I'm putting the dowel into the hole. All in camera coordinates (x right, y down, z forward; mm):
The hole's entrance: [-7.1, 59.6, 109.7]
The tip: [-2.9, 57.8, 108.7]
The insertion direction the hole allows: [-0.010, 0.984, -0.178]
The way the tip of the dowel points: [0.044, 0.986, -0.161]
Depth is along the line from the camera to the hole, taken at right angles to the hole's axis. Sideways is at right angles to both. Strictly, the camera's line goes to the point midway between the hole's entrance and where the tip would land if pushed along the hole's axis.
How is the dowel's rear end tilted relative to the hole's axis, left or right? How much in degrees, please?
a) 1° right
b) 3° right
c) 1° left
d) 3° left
d
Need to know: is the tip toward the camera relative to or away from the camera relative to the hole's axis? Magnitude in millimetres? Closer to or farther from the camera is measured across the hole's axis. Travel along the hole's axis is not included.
toward, 1.5 mm
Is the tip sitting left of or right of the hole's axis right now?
right
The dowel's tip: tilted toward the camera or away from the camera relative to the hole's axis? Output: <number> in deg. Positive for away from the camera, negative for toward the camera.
1
